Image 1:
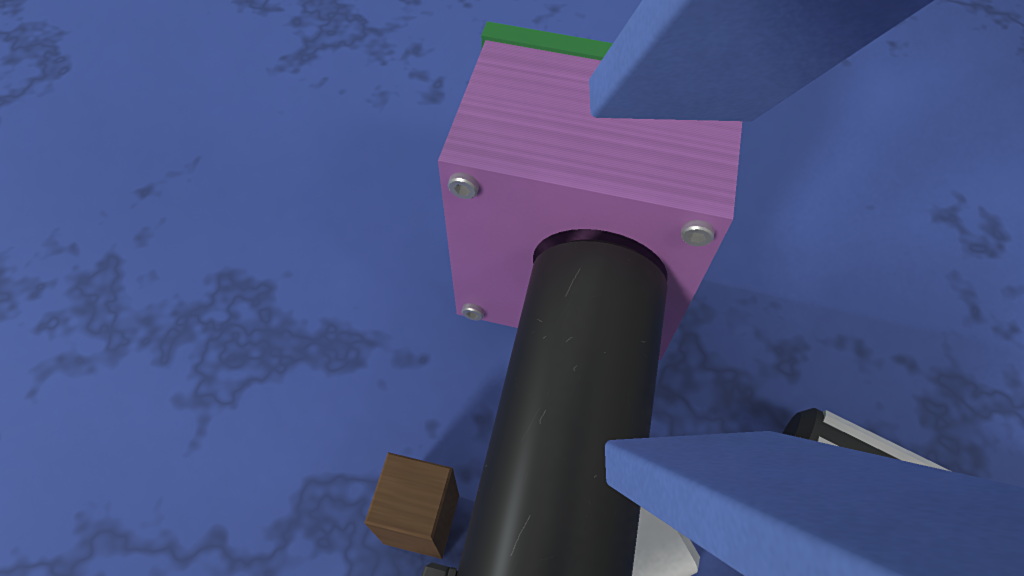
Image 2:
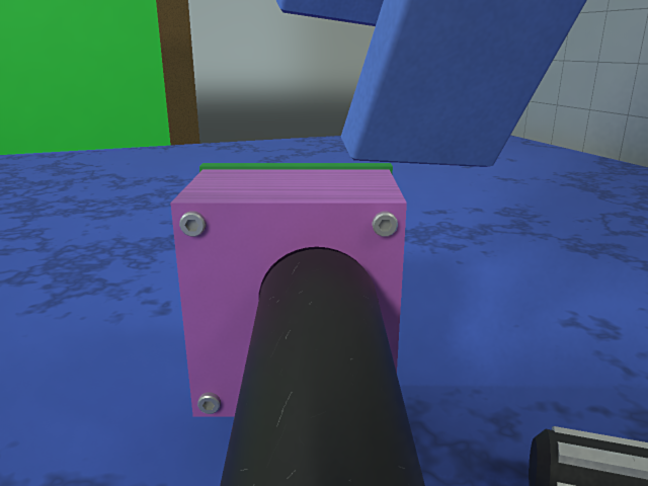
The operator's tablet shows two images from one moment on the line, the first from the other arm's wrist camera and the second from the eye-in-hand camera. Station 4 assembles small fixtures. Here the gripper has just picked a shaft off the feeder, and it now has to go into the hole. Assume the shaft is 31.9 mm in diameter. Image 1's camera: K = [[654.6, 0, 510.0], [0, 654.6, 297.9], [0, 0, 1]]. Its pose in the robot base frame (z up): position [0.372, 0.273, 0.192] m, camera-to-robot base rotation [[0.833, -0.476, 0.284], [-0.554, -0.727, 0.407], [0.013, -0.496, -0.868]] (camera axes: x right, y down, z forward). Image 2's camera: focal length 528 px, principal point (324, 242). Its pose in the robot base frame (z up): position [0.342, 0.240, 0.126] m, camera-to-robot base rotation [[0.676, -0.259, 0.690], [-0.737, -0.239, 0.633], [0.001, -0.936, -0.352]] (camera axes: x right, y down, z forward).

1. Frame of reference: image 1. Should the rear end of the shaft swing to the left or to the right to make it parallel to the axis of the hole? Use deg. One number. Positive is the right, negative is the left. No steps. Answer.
-1
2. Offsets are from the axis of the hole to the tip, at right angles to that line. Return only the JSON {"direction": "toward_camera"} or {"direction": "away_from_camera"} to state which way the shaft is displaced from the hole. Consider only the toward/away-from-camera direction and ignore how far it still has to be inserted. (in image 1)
{"direction": "toward_camera"}
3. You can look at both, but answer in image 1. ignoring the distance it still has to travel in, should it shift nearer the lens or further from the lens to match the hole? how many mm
further from the lens, 1.0 mm
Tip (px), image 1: (599, 274)
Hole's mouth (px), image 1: (598, 270)
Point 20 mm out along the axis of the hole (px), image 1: (583, 343)
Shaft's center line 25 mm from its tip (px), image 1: (582, 369)
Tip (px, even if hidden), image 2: (318, 300)
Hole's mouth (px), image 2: (316, 301)
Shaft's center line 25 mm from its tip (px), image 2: (319, 350)
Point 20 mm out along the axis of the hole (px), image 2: (315, 338)
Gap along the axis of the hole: 1.6 mm
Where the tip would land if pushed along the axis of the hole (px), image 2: (318, 297)
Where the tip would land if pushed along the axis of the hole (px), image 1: (600, 268)
